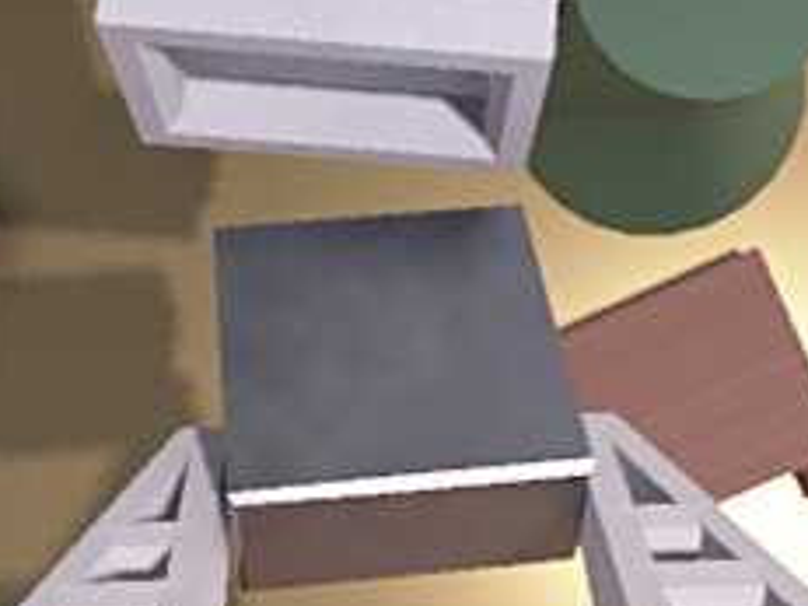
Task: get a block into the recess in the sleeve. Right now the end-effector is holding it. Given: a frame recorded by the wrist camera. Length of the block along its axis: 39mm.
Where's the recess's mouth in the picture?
(328, 105)

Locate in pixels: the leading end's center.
(368, 264)

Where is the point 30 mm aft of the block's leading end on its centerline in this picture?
(400, 461)

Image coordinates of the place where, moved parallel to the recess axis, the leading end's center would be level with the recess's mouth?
(381, 131)

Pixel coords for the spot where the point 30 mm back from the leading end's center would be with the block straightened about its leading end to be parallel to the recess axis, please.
(345, 516)

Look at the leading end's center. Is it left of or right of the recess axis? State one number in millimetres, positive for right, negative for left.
7

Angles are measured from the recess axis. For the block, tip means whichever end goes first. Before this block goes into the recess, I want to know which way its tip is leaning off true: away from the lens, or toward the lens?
Away from the lens

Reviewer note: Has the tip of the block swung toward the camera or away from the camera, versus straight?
The tip has swung 28.8° away from the camera.

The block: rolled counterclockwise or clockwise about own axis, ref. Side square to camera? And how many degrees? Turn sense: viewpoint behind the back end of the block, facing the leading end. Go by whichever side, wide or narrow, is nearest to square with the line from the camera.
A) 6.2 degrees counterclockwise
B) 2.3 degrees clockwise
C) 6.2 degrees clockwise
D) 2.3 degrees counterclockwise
C

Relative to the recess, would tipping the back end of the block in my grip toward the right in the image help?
No

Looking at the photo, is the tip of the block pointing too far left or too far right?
It's pointing too far left.

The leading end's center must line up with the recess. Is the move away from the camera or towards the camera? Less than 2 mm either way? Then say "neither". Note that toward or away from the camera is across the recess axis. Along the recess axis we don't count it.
towards

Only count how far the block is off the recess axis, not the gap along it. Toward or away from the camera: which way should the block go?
Toward the camera
